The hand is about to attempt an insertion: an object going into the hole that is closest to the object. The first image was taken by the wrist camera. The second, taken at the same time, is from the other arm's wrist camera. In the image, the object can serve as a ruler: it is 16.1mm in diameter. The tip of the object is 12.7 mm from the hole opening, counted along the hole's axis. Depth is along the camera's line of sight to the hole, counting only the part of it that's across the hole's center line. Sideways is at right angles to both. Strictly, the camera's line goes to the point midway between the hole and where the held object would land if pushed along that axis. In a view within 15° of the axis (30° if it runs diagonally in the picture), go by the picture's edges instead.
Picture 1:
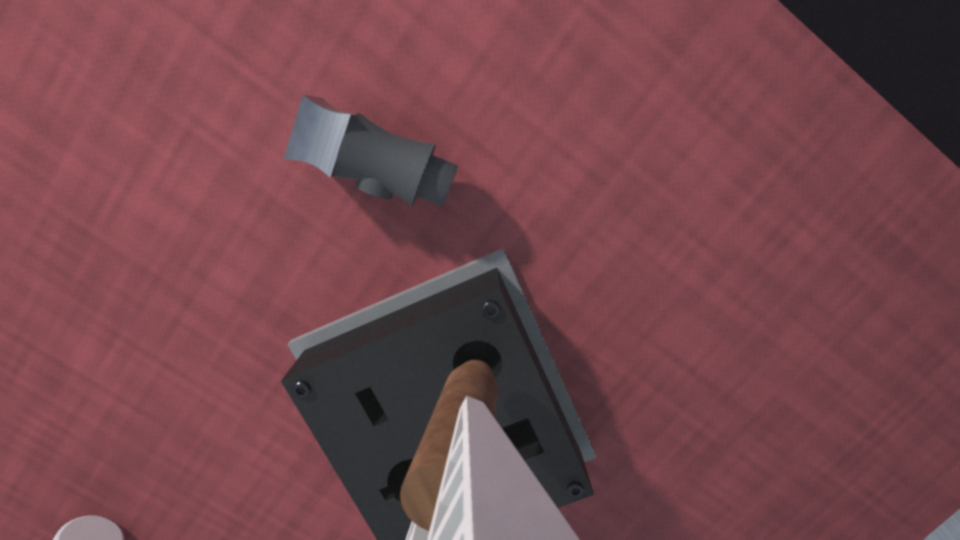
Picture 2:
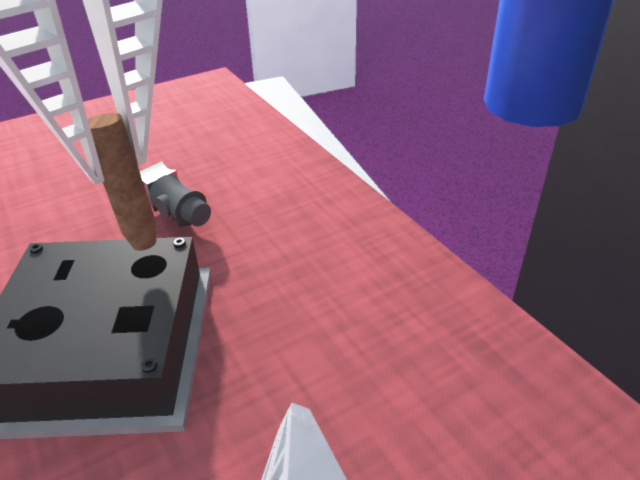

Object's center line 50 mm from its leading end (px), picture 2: (110, 146)
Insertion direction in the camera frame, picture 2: [0.02, 0.77, 0.63]
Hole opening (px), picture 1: (477, 363)

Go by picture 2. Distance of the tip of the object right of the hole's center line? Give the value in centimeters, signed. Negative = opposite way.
0.09

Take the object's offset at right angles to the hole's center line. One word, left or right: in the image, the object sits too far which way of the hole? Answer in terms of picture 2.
right

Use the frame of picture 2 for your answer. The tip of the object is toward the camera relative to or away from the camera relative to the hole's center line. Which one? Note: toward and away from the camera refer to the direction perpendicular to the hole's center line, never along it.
Away

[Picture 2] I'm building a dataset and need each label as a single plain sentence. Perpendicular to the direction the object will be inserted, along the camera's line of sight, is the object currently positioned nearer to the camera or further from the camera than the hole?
It is positioned further from the camera.

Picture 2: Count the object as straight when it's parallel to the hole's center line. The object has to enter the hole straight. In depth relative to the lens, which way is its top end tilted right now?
Away from the lens

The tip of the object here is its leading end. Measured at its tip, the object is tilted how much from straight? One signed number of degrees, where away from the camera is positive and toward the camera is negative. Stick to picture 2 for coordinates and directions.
-7°
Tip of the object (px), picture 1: (475, 376)
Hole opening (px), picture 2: (148, 266)
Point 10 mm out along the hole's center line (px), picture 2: (144, 250)
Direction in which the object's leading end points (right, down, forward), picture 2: [0.11, 0.82, 0.56]

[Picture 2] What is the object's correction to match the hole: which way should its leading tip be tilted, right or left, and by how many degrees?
Left, 3 degrees

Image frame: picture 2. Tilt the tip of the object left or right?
Left
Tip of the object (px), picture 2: (144, 243)
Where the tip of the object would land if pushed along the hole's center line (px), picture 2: (150, 264)
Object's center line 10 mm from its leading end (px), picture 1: (471, 389)
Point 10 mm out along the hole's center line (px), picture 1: (477, 377)
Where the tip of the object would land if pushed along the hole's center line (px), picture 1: (476, 358)
